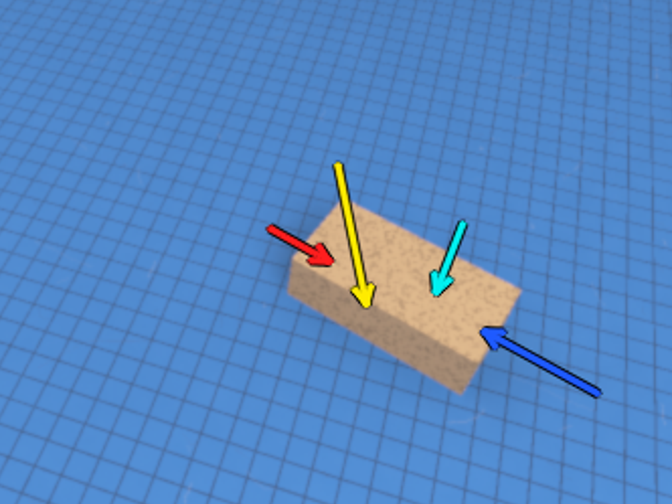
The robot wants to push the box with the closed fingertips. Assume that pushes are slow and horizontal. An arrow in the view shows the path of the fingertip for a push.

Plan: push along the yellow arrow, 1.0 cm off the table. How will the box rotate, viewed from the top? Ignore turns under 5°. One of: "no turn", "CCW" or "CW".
CCW
